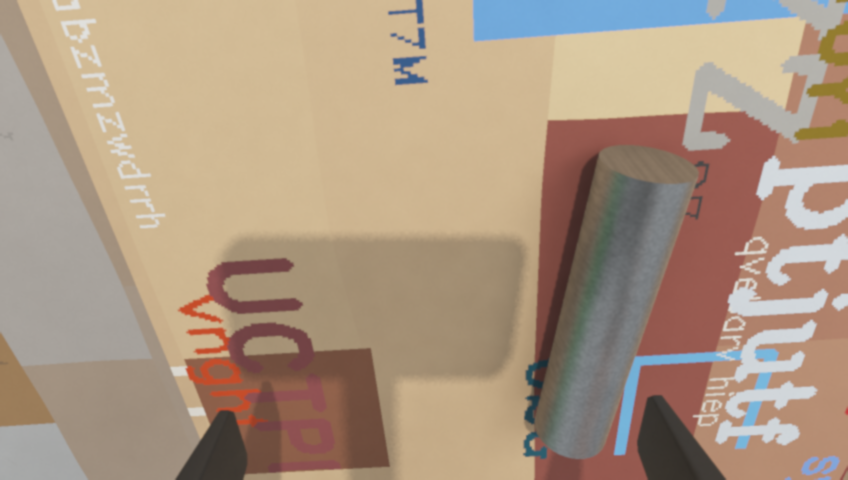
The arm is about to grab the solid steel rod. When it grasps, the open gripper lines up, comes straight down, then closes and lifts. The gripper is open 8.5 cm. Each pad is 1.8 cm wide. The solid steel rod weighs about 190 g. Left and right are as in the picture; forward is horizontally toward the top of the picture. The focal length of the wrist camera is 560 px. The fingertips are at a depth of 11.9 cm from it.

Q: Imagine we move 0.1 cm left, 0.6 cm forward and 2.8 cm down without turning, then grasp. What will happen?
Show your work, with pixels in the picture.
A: Open fingertips: [261, 328] and [602, 315]
Their height above the table: 0.8 cm
Way in: a finger hits the solid steel rod at [620, 323].
Answer: A finger hits the solid steel rod on the way in.
